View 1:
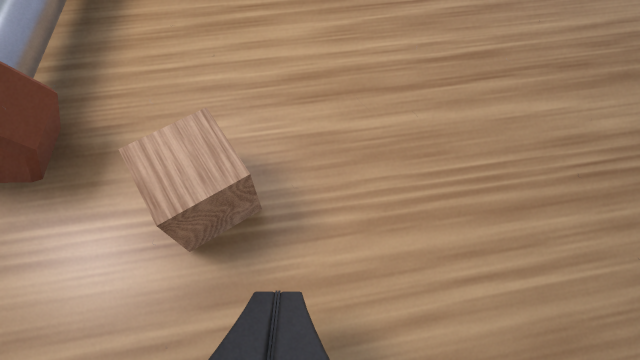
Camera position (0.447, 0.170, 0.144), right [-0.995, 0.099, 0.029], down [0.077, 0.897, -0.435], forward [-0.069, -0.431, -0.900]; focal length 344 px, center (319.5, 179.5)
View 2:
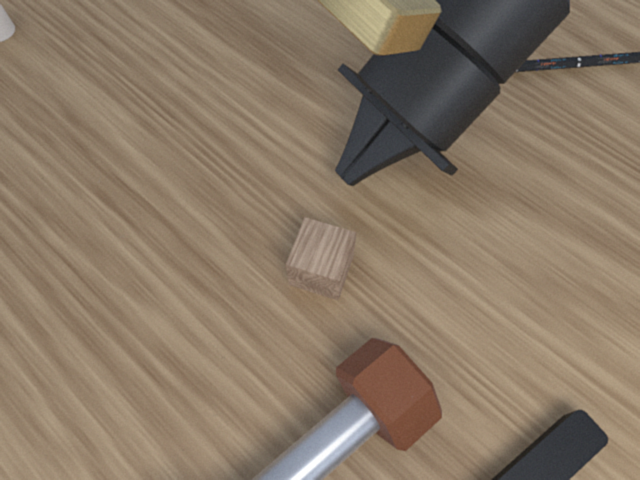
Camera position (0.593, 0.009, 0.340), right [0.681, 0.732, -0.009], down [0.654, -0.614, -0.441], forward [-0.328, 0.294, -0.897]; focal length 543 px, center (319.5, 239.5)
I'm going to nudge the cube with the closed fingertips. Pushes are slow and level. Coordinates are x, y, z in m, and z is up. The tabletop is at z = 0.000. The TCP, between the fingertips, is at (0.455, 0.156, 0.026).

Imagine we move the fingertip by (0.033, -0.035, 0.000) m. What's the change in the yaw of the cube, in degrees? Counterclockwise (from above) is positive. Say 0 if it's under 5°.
-20
